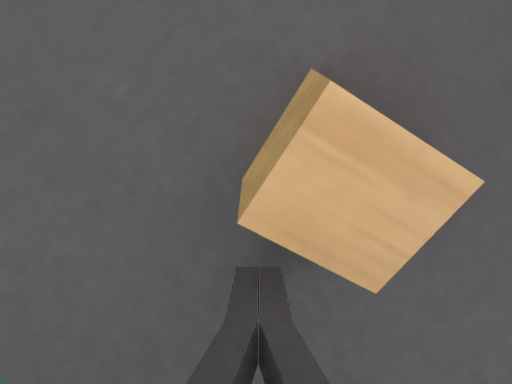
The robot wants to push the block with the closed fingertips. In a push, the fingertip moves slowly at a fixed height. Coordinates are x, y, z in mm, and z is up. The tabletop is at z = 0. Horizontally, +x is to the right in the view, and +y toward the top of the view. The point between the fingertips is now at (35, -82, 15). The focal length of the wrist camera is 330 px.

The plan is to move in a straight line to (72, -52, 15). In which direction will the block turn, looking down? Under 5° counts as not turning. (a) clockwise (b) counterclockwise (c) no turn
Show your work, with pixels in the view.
The push goes from (258, 287) to (366, 220).
In the view, it goes mostly right.
The center of mass is at (343, 179).
The push's line passes below the center of mass.
Pushing right, below the center of mass, turns it counterclockwise.
Answer: b

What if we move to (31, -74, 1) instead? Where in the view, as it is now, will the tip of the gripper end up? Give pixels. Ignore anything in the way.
(249, 248)
